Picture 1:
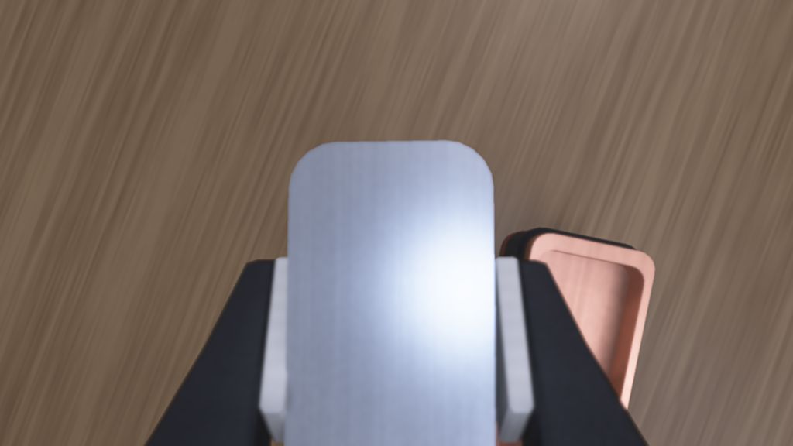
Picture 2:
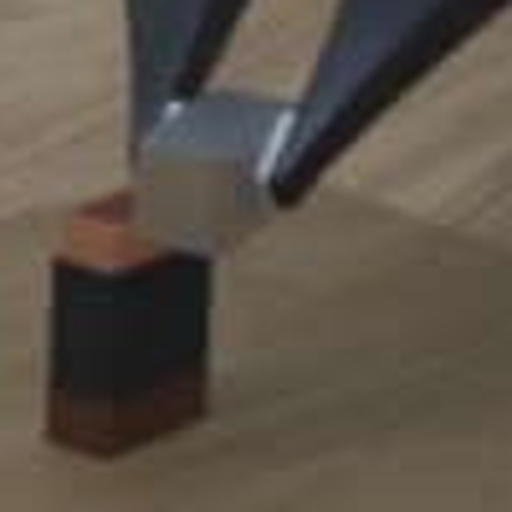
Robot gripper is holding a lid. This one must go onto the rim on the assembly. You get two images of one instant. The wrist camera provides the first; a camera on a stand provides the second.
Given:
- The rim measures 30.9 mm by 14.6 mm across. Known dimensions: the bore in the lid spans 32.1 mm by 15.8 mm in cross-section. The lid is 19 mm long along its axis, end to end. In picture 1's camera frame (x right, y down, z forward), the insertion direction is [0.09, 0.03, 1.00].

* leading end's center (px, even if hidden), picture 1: (405, 322)
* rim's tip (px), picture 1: (570, 370)
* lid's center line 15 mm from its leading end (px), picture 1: (392, 329)
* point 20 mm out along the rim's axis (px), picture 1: (603, 406)
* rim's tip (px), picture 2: (135, 203)
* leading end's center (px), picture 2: (217, 218)
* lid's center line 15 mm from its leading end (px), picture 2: (219, 141)
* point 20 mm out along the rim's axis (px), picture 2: (139, 101)
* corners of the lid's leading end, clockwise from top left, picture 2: (126, 240), (210, 178), (304, 197), (224, 260)
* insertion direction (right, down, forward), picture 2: [-0.04, 0.96, 0.29]
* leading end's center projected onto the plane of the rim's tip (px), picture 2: (216, 229)
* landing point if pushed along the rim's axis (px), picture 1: (406, 320)
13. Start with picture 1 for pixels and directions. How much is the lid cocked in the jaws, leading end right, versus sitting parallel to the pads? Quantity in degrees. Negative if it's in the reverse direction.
+5
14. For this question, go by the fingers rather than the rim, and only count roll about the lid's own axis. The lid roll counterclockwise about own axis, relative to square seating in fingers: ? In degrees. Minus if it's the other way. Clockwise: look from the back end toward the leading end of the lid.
0
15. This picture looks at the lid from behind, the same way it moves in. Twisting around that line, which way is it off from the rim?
Counterclockwise.
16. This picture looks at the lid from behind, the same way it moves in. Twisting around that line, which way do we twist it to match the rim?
Clockwise.
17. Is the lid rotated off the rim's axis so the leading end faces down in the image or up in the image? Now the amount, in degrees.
down, 3°
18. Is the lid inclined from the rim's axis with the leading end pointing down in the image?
yes
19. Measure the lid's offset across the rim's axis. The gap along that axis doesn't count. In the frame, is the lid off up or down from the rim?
up
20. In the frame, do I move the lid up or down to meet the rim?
down
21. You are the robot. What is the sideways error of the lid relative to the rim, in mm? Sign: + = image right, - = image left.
-19 mm
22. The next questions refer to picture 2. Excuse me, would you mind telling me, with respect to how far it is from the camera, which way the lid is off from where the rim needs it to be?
Too near the camera
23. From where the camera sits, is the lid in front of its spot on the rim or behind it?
in front
